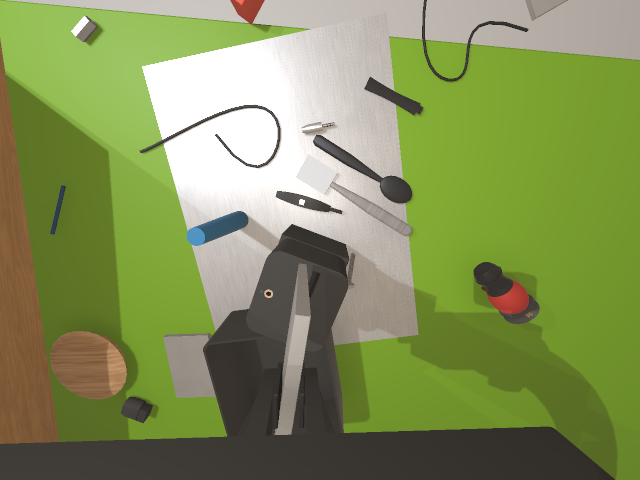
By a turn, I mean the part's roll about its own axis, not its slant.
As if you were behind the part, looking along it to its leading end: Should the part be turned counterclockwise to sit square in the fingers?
Yes

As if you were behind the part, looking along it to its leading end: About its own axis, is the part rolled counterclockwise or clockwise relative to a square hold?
Clockwise

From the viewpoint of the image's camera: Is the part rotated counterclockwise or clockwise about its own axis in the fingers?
Clockwise

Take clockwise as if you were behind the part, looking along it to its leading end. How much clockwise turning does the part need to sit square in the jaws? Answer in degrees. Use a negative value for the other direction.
-8
